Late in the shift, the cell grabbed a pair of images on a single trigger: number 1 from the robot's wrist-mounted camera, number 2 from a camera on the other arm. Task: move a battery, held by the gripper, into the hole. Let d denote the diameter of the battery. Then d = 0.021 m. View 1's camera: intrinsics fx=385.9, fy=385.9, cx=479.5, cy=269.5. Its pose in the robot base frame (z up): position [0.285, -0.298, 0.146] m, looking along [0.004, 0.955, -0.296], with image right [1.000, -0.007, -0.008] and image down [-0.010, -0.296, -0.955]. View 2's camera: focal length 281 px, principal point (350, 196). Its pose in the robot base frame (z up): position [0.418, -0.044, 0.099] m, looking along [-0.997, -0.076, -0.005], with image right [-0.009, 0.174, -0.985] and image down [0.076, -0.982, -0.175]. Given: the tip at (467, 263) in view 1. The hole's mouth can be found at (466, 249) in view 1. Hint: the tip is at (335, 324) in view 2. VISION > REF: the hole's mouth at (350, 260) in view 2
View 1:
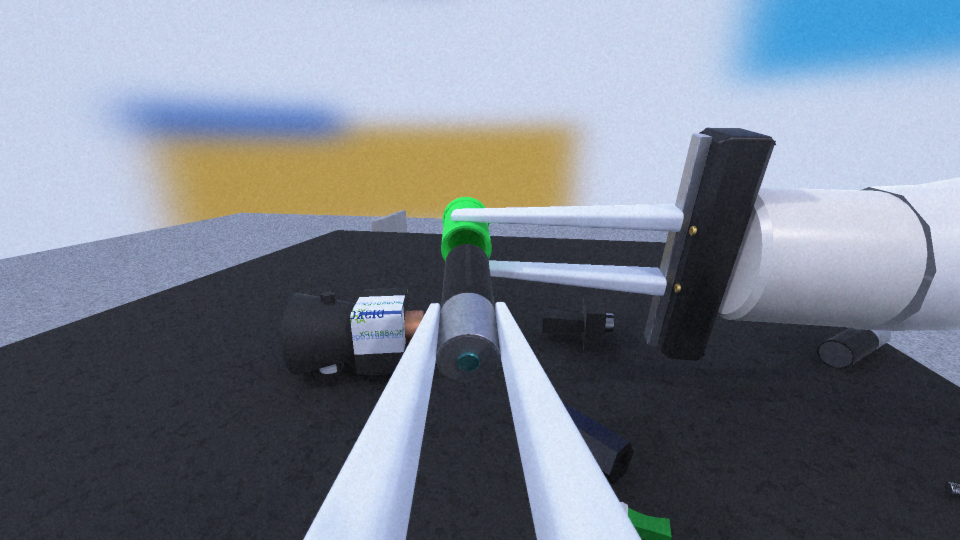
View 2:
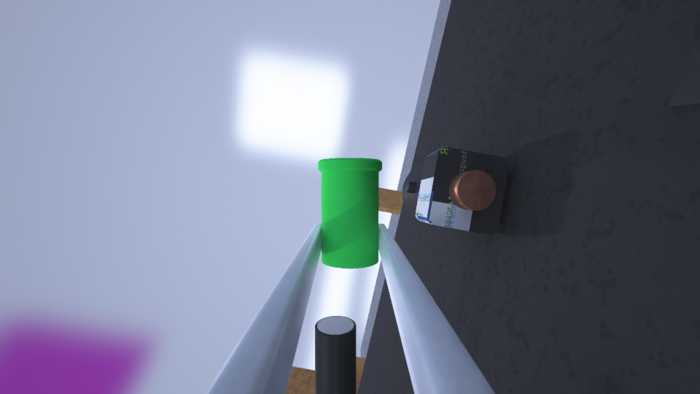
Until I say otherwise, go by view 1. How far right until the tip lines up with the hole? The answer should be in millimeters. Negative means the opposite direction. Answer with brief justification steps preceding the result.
Tip at (467, 263), hole at (466, 249)
Gap along the axis ≈ 33.3 mm
Pushed straight in, it lands at (466, 237)
Its miss has a component of 0.5 px right
Scale that way ≈ 1.78 px/mm
Offset = 0.5 / 1.78 = 0.3 mm
So: -0.3
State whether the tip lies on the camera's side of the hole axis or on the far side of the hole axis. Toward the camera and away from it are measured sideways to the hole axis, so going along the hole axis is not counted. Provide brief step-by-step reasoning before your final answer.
View 1: tip at (467, 263), hole at (466, 249)
View 2: tip at (335, 324), hole at (350, 260)
Let g be the gap along the axis, d the offset away from view 1's camera, and s the offset to the right in view 1
s ≈ 0.3 mm
In view 1 it looks 6.9 mm out along the axis: 0.41 g + 0.91 d = 6.9
In view 2 it looks 32.2 mm out along the axis: 0.96 g + 0.27 s = 32.2
Solving: g = 33.5 mm, d = -7.5 mm
So: camera's side
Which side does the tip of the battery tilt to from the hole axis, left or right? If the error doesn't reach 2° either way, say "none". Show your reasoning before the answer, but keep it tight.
Tip at (467, 263)
50 mm back along its center line: (468, 324)
If it were straight, that would be at (468, 324)
The difference has a component of 0.0 px right
At about 2.73 px/mm, that's 0.0 / 2.73 = 0.0 mm
Its back end leans asin(0.0 / 50) = 0° that way
So: none
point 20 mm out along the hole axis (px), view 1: (466, 265)
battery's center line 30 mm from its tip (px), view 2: (335, 381)
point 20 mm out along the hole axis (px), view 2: (350, 298)
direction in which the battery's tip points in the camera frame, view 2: [0.00, -1.00, -0.05]
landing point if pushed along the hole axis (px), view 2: (335, 260)
